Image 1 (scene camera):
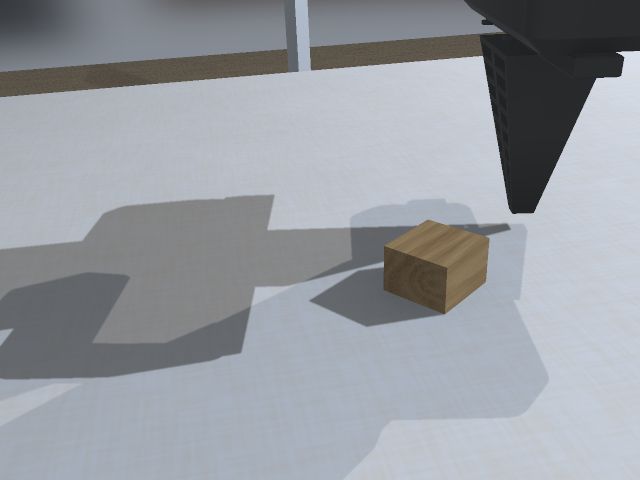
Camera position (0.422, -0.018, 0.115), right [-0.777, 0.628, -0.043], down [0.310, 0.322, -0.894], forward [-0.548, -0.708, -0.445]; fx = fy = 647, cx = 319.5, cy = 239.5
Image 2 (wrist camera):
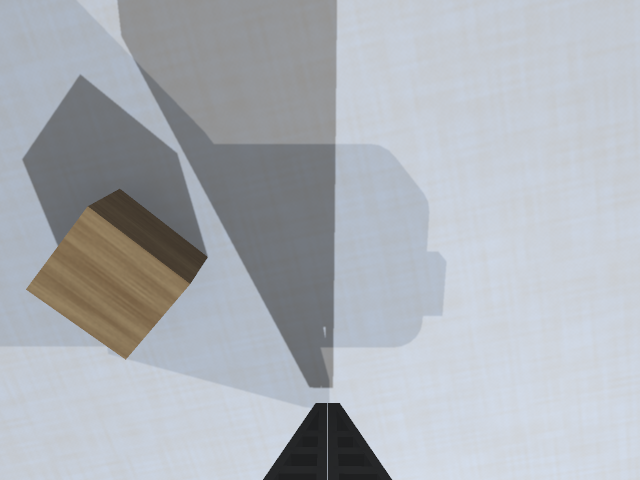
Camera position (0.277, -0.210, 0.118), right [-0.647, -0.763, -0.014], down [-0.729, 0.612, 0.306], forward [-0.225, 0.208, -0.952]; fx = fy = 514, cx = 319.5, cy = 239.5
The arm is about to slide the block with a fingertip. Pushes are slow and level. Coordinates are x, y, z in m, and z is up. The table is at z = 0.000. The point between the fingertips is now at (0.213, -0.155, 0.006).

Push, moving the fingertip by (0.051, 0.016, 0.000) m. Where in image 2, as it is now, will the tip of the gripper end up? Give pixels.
(142, 314)

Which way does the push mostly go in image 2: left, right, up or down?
left

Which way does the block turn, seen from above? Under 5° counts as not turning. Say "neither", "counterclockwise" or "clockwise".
clockwise
